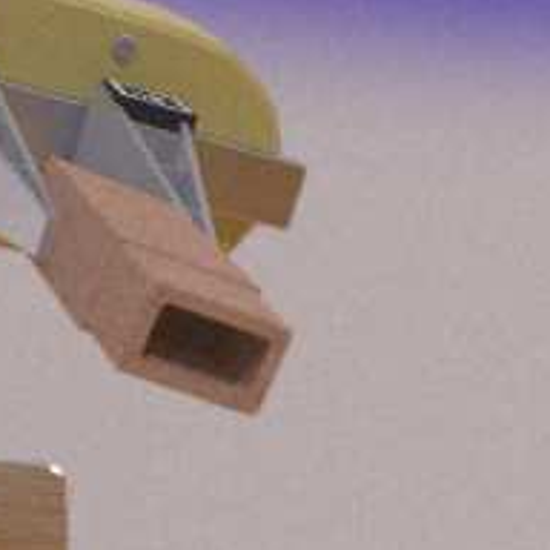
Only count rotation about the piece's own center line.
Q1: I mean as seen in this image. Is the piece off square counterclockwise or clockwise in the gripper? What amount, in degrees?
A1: Clockwise, 7°

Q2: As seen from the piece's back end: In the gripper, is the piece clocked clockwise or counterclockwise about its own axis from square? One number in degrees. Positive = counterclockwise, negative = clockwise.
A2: 7

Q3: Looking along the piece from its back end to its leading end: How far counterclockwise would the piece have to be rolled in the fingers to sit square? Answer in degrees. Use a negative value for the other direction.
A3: -7
